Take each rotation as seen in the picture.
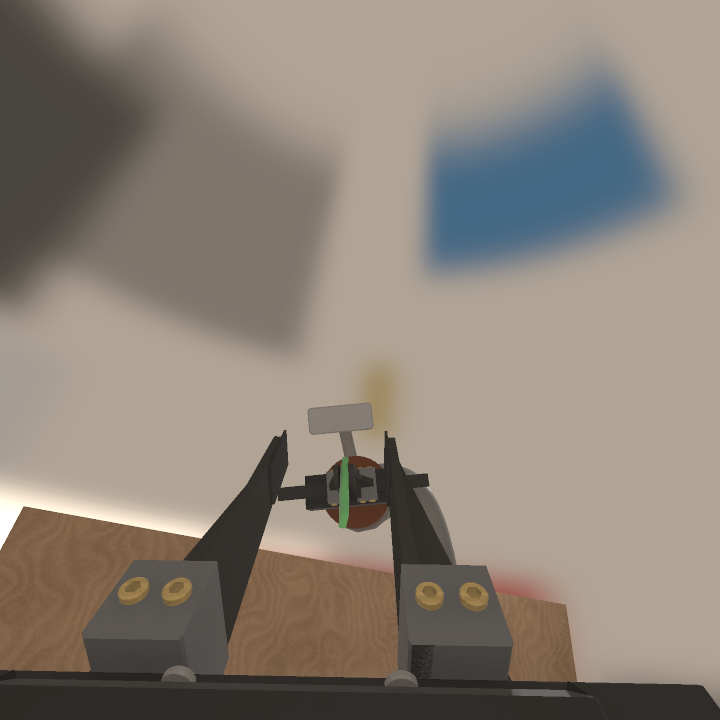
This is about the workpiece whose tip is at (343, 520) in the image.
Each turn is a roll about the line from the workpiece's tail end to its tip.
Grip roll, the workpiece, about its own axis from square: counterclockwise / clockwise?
clockwise
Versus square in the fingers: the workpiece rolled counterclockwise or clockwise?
clockwise
